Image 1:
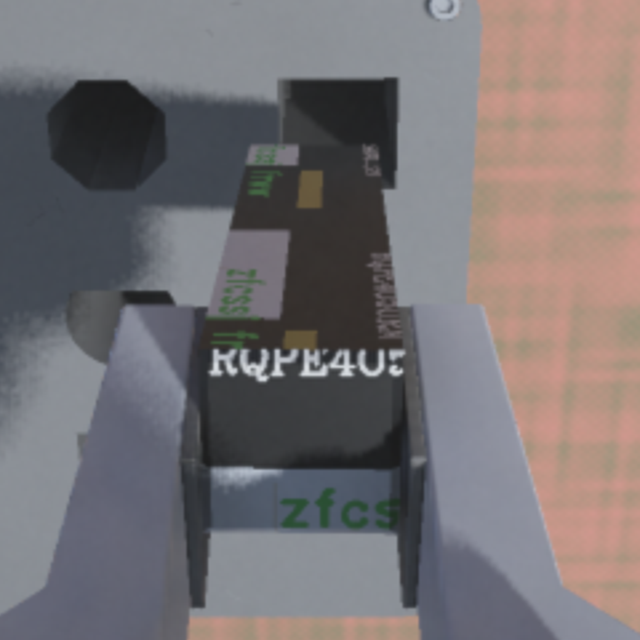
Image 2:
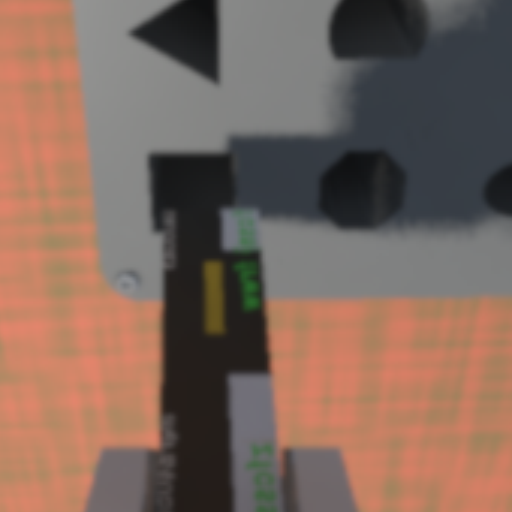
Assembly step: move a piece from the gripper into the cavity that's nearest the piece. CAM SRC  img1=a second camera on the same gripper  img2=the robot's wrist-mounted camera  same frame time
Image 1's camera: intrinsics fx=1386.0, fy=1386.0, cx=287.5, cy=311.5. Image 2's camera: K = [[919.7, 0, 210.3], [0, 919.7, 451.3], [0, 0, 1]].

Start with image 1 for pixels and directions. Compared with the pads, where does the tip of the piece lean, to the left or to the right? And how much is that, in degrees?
Right, 1°
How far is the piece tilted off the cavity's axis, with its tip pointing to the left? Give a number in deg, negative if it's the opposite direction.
-1
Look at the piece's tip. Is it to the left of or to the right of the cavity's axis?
Left
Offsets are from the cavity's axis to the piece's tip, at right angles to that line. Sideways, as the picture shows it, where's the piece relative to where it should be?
Too far left
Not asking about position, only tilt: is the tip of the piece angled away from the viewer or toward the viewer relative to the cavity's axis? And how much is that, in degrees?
Away, 10°
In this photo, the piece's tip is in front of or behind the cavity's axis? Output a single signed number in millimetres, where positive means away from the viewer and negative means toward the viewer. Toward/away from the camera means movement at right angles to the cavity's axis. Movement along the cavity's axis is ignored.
0.8
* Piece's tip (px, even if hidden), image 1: [313, 204]
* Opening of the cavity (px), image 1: [338, 135]
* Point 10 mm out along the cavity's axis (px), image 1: [339, 161]
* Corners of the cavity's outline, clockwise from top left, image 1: [277, 78], [399, 77], [396, 189], [279, 189]
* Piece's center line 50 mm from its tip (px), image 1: [306, 333]
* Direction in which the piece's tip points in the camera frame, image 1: [0.03, -0.33, 0.94]
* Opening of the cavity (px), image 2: [193, 194]
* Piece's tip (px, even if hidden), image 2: [211, 244]
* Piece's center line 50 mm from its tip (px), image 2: [217, 454]
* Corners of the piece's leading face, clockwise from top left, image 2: [169, 211], [252, 209], [250, 275], [172, 276]
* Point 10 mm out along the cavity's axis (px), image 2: [192, 217]
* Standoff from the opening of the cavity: 22.7 mm
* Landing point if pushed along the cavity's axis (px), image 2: [210, 189]
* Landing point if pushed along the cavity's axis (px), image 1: [313, 140]
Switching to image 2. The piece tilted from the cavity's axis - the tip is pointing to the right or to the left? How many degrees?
Left, 1°
